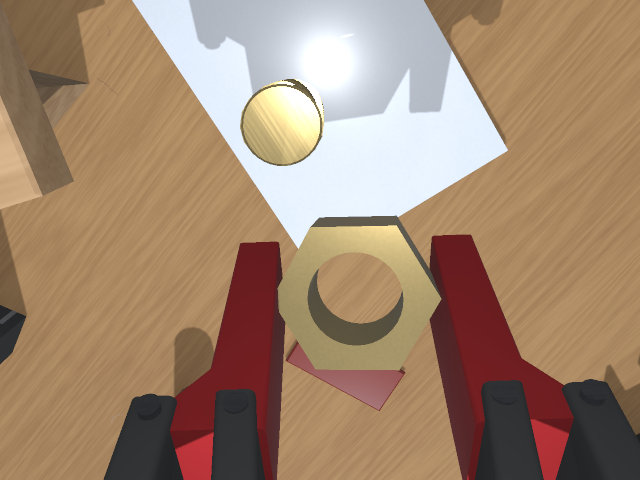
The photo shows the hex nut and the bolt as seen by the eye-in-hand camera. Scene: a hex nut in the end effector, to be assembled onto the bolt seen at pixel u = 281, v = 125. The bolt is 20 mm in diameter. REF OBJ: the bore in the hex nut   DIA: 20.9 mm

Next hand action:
Swing the hex nut's rear end 6° right and 6° toward the bottom of the picture, pivoting on its leading end. Shift the hex nut 18.7 mm left and 37.0 mm toward the top of the picture. Then push it straight on.
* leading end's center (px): x=359, y=281
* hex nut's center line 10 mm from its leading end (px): x=357, y=291
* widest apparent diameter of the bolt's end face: 78 px
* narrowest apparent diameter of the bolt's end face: 76 px
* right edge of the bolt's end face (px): x=320, y=125
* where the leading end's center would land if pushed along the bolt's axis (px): x=358, y=275
